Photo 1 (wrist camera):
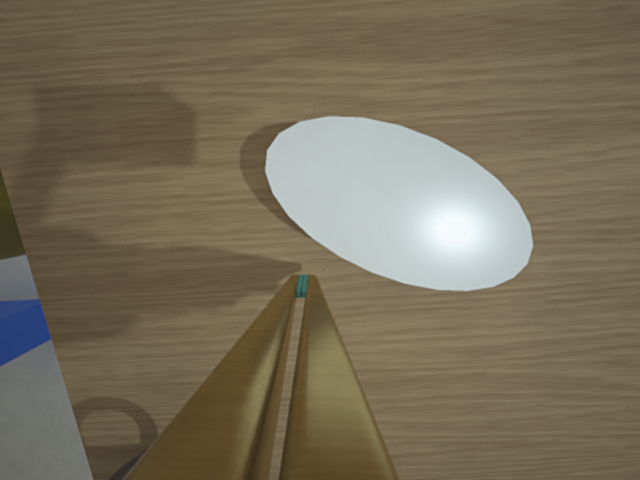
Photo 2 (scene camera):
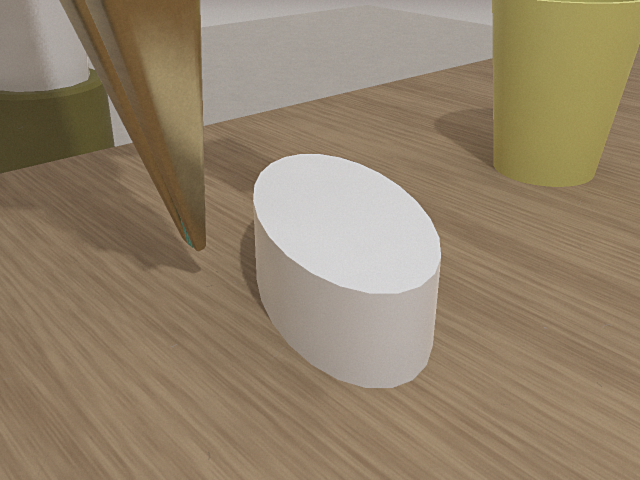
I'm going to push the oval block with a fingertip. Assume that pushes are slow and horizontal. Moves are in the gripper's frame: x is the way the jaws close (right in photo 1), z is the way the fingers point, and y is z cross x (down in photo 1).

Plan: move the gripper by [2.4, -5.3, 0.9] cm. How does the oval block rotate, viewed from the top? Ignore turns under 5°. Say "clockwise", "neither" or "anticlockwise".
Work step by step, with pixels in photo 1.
The push goes from [303, 277] to [352, 174].
In photo 1, it goes mostly up.
The center of mass is at [391, 206].
The push's line passes left of the center of mass.
Pushing up, left of the center of mass, turns it clockwise.
Answer: clockwise

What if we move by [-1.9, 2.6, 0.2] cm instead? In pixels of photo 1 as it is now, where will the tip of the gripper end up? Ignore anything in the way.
[273, 314]

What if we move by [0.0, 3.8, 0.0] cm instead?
[305, 332]
